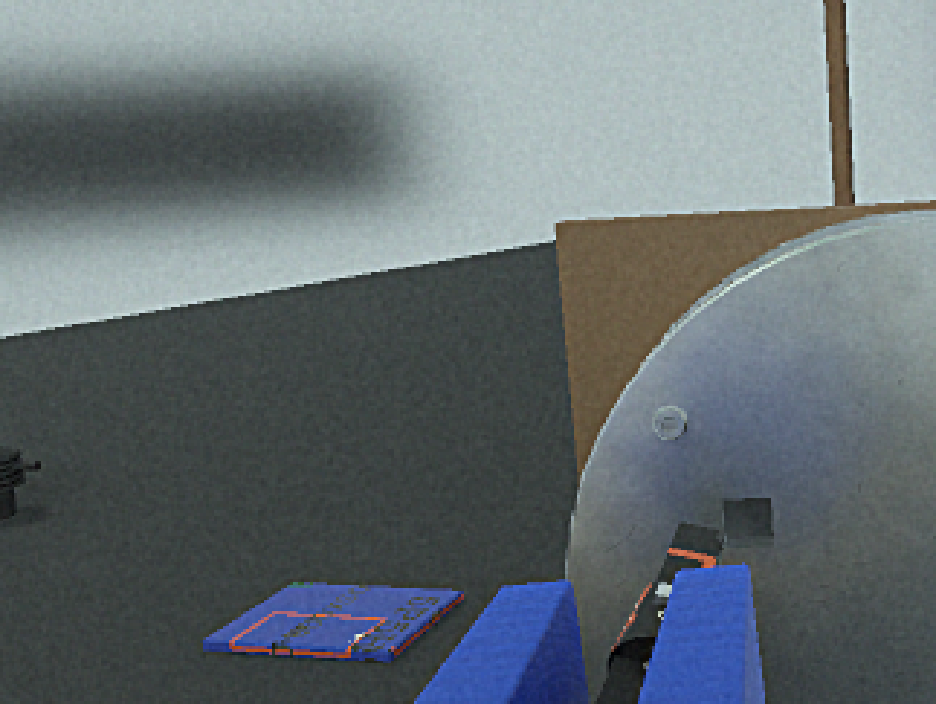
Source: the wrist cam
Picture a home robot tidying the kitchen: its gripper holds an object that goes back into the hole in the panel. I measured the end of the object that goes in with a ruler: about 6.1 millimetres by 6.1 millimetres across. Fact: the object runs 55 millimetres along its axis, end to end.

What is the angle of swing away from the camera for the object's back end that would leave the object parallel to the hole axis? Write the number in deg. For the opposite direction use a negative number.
-8.7

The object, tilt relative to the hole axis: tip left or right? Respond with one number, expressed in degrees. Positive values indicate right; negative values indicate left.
+3.1

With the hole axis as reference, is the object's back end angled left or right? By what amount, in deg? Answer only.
Left, 3.1°

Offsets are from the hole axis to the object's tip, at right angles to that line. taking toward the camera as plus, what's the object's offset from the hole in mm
-2 mm

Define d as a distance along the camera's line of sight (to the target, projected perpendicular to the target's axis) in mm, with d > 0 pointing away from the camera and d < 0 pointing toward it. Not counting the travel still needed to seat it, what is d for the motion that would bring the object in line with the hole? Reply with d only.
-2

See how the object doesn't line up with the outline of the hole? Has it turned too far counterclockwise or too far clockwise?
clockwise

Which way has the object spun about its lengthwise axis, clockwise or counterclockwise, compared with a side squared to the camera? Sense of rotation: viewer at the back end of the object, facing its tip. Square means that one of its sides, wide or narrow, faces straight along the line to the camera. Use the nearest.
Counterclockwise
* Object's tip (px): [699, 546]
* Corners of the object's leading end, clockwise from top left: [680, 521], [725, 530], [719, 570], [674, 561]
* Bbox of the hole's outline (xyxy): [720, 497, 773, 548]
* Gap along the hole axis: 7 mm
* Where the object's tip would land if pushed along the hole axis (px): [704, 526]
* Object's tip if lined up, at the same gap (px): [744, 541]
